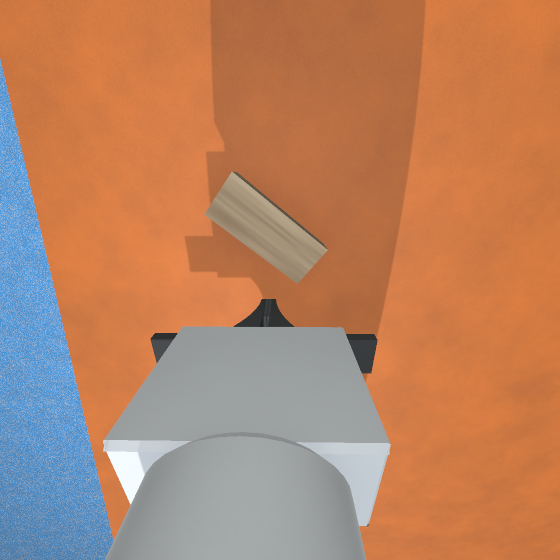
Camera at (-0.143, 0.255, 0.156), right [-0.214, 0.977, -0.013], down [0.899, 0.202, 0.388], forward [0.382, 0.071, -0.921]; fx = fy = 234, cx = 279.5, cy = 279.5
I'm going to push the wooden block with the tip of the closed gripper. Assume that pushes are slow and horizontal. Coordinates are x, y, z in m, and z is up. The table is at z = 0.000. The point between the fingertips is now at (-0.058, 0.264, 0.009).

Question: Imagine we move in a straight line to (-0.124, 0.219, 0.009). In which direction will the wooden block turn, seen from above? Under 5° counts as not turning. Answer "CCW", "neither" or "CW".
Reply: CW

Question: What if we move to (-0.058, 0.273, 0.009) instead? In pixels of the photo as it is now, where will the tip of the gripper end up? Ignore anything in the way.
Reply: (281, 311)

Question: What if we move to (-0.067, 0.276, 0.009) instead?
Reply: (288, 301)

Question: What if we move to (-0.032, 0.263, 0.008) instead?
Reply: (261, 337)

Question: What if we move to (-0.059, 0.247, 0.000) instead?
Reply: (248, 297)

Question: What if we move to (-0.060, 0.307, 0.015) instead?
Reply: (329, 323)
